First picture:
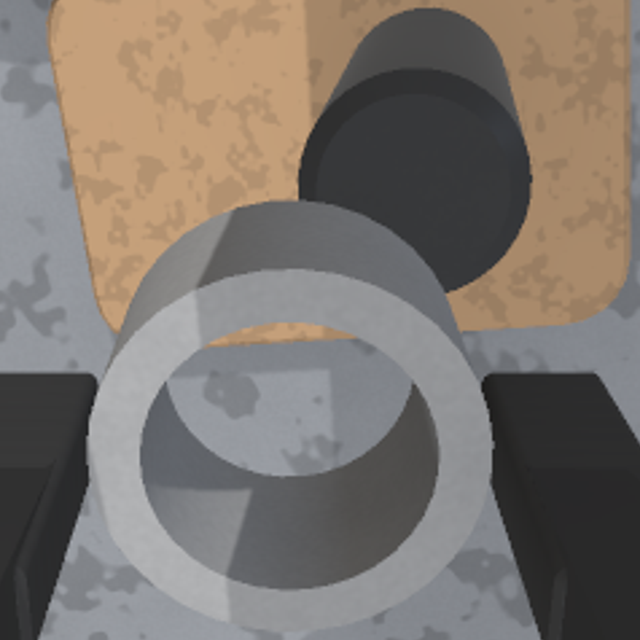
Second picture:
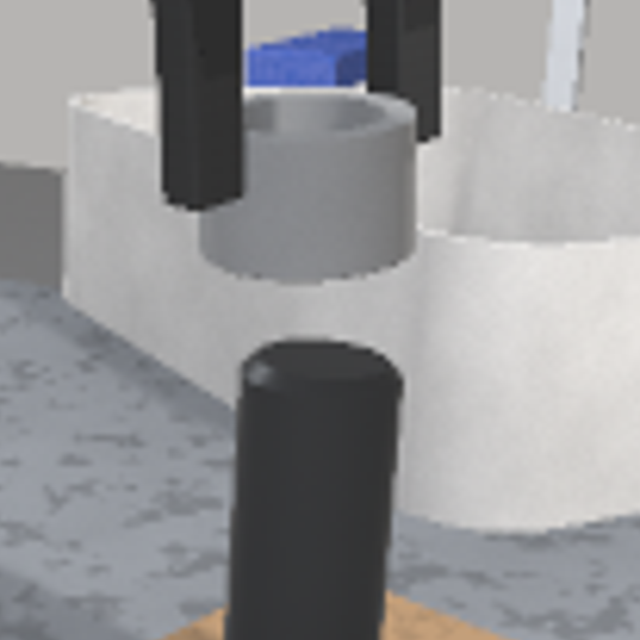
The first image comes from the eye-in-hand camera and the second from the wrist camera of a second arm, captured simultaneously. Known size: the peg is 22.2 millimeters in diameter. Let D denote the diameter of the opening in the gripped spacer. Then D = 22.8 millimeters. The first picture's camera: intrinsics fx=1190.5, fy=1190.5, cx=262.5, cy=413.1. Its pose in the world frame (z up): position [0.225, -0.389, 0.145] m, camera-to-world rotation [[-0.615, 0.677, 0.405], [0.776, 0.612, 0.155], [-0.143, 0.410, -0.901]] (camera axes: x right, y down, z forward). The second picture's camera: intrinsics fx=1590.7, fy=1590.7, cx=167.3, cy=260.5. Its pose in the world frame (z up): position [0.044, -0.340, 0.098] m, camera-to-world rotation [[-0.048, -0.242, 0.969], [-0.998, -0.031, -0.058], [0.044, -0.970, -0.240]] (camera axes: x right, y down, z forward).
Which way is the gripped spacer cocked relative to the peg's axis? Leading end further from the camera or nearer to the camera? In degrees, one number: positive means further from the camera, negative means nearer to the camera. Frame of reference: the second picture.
+5

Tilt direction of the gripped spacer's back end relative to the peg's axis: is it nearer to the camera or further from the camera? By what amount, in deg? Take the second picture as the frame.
Nearer, 5 deg

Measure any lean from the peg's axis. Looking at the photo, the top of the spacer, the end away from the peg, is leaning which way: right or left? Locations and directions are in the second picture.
left

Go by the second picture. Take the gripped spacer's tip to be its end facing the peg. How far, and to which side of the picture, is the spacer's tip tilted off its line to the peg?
5° to the right

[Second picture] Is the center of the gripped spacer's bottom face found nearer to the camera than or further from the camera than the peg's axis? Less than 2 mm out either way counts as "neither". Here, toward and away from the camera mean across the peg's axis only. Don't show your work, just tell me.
Further

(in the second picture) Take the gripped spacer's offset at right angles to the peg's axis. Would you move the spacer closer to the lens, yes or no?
Yes
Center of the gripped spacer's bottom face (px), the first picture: (289,365)
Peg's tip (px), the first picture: (412,192)
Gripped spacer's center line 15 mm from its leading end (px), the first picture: (289,437)
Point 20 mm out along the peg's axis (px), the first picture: (404,254)
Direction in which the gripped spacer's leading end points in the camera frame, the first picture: [0.02, -0.42, 0.91]
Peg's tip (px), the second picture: (322,358)
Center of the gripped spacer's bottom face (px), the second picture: (307,247)
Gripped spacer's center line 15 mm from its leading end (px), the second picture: (305,145)
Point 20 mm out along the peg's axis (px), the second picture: (332,213)
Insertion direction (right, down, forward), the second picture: [-0.04, 0.97, 0.24]
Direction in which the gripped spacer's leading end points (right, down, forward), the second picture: [0.05, 0.95, 0.31]
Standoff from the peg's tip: 11 mm
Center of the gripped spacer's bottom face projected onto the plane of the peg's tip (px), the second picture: (302,323)
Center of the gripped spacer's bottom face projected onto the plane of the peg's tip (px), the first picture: (303,323)

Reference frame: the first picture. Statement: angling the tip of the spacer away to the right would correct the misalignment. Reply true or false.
true

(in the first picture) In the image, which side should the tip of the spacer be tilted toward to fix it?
Right

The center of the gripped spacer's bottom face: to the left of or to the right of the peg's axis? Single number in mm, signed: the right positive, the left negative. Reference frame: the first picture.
-7

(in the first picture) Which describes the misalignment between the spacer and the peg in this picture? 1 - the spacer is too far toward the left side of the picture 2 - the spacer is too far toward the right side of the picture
1
